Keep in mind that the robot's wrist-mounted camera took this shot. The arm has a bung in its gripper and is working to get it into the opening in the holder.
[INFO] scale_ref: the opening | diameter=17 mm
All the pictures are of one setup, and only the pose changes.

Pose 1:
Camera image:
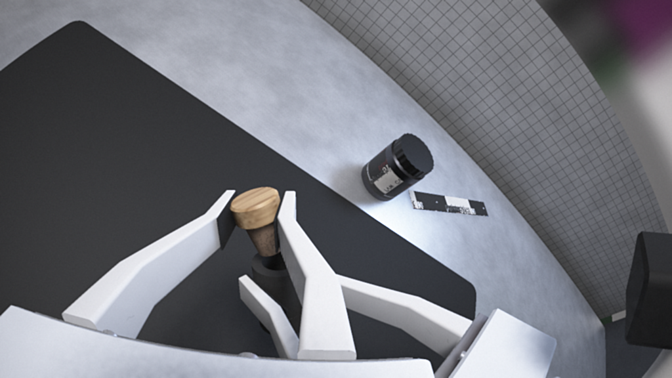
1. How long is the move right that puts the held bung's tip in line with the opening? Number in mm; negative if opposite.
3
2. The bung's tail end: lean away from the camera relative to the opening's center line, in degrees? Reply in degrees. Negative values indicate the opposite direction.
0
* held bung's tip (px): (271, 248)
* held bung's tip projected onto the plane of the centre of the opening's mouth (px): (272, 262)

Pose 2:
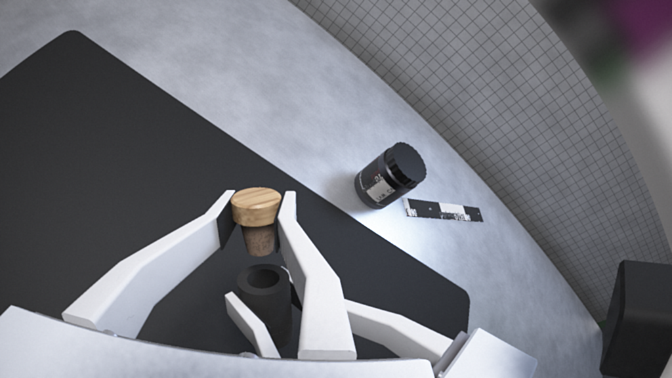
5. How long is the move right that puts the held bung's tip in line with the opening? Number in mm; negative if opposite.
0
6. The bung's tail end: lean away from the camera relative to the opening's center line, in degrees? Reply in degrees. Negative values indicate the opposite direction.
0
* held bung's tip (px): (260, 249)
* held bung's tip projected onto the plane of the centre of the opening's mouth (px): (263, 278)

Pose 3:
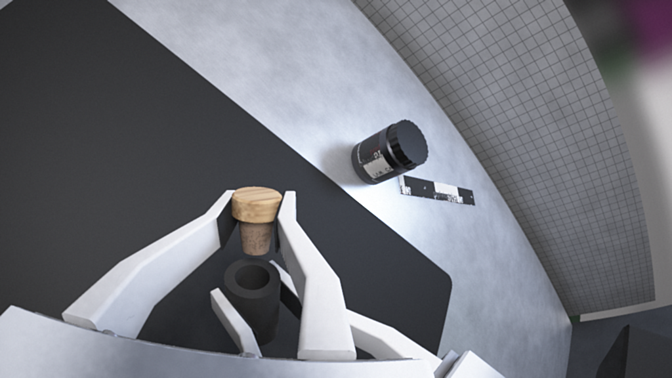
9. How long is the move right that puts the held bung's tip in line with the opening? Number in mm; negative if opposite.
-2
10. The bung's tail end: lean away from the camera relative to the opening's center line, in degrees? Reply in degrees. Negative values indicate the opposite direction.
14
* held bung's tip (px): (255, 249)
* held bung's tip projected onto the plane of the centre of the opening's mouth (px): (255, 263)

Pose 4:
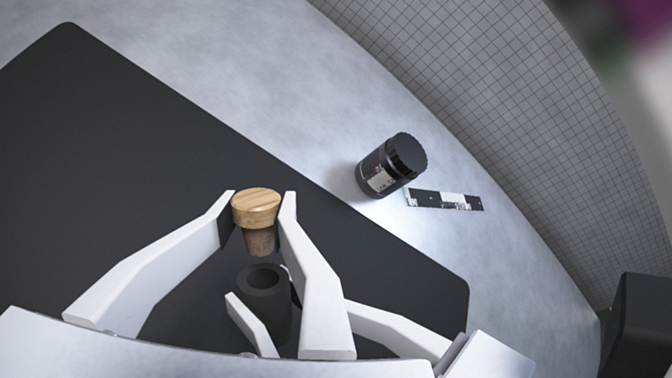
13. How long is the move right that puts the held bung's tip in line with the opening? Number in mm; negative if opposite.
-1
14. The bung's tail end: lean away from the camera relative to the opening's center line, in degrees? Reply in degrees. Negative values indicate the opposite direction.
0
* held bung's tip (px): (260, 249)
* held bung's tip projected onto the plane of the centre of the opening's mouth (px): (263, 275)

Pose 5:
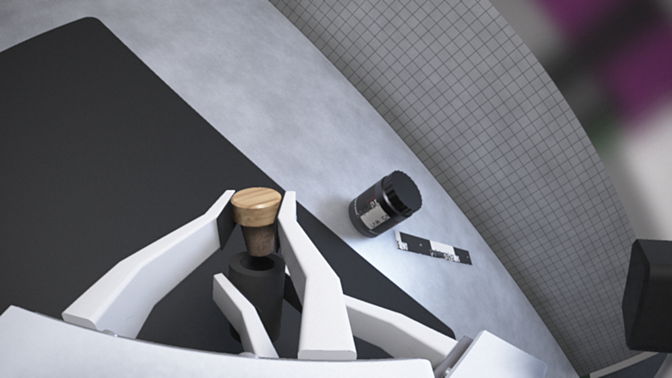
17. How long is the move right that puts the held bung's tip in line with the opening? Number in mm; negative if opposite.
-1
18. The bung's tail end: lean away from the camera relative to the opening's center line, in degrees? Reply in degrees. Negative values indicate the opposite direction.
-7
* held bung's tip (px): (260, 249)
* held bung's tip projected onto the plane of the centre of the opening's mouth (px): (259, 257)

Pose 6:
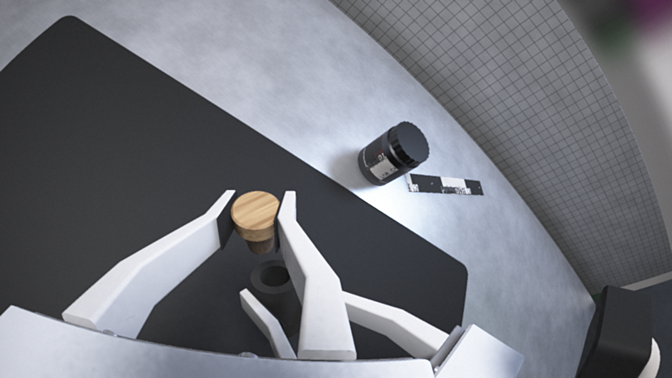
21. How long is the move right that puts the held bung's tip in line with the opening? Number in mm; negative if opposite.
5
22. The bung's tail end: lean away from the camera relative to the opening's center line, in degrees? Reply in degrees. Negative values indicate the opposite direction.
-17
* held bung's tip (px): (260, 244)
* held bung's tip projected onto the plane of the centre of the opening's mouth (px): (265, 275)

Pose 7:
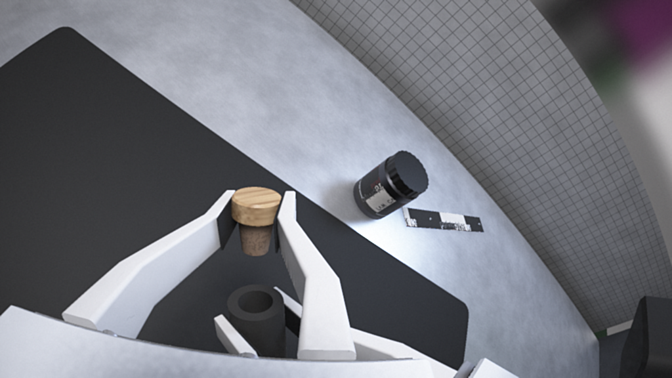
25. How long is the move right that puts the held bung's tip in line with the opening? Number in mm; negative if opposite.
-2
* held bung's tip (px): (255, 248)
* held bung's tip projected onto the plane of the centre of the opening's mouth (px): (257, 281)

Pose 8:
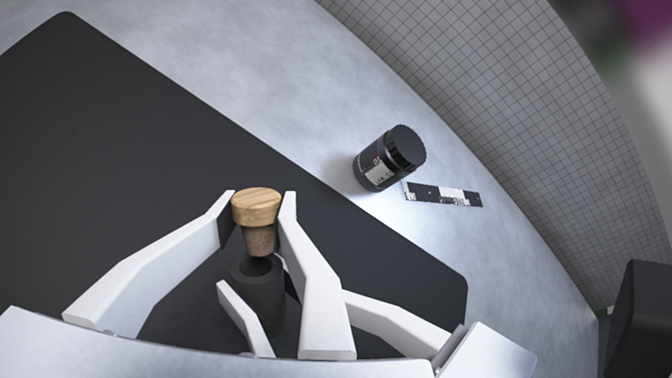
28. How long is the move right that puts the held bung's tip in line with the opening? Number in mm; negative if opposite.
-3
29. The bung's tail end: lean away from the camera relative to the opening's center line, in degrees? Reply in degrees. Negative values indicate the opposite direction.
3
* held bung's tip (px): (260, 249)
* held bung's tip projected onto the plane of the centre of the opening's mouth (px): (261, 263)
